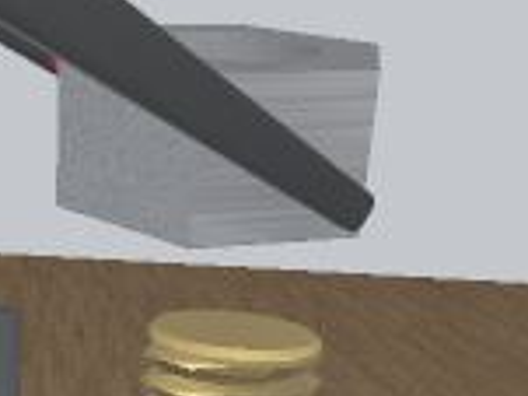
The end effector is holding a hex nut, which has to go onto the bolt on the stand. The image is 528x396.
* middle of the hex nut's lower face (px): (215, 198)
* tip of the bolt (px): (234, 328)
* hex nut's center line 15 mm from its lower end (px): (223, 87)
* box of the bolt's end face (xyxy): [153, 310, 316, 350]
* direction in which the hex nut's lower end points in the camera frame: [-0.04, 0.93, 0.36]
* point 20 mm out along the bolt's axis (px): (248, 178)
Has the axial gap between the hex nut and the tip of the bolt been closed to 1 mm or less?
no
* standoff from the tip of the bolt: 17 mm
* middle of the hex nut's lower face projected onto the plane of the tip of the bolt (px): (204, 317)
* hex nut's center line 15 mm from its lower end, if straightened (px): (225, 85)
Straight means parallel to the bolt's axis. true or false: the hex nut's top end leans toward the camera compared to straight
true
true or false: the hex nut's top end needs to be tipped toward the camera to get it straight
false
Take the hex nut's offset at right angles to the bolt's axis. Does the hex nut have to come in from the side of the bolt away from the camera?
Yes
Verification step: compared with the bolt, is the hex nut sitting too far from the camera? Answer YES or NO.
YES
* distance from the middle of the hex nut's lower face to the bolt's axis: 7 mm
